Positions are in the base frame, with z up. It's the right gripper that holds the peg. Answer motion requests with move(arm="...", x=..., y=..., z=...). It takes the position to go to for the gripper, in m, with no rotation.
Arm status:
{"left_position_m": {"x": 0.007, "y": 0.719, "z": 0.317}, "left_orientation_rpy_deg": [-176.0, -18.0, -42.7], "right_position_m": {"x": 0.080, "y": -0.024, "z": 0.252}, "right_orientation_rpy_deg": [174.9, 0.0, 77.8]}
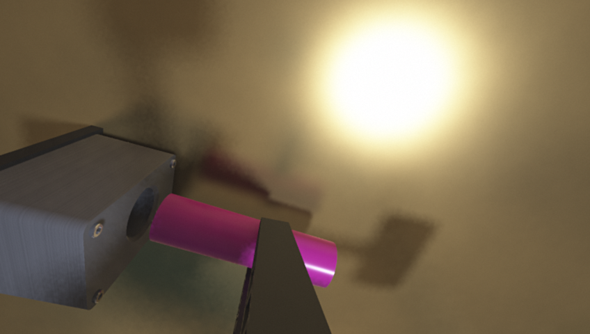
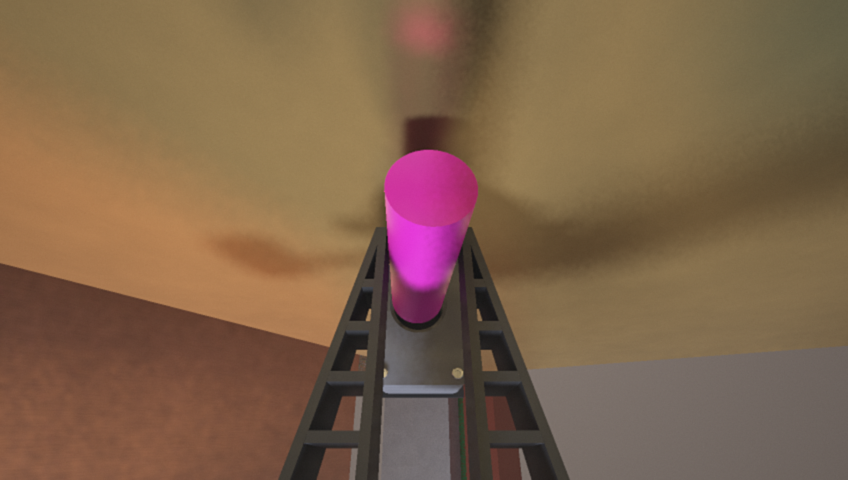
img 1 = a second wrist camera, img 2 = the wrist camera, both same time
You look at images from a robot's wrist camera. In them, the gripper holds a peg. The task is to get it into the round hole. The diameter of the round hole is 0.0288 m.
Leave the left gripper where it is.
move(arm="left", x=0.007, y=0.719, z=0.317)
